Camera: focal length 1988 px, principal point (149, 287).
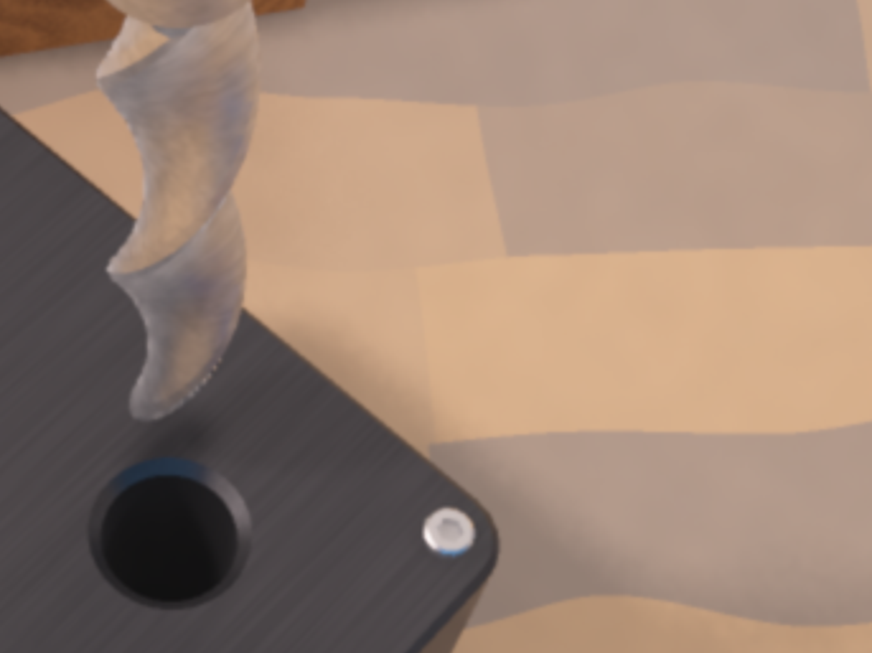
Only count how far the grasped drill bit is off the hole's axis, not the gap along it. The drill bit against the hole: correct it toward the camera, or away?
toward the camera
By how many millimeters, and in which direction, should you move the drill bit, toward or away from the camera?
13 mm toward the camera
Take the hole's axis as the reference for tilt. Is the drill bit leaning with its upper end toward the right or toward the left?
Its upper end is leaning toward the left.
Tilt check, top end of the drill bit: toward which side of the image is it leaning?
Left
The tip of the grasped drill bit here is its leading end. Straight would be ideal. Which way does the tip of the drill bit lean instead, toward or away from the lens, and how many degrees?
Away from the lens, 4°
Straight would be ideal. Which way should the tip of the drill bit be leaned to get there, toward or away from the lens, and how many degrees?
Toward the lens, 4°
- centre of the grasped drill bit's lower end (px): (176, 375)
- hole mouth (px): (170, 532)
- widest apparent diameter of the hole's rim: 139 px
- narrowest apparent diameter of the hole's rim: 127 px
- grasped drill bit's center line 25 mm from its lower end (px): (177, 254)
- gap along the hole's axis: 0.008 m
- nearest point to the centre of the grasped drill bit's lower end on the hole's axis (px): (174, 497)
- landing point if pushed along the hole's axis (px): (171, 413)
